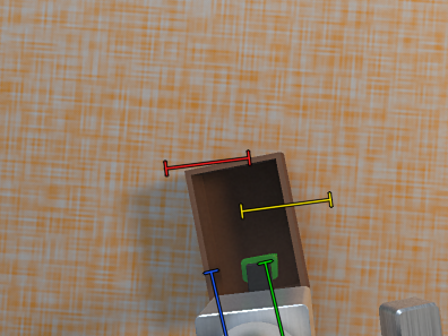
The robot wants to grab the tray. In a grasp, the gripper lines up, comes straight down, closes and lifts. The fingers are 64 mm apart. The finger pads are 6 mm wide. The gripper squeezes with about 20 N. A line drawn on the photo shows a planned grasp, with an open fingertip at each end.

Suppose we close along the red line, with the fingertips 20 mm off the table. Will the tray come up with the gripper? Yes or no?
No
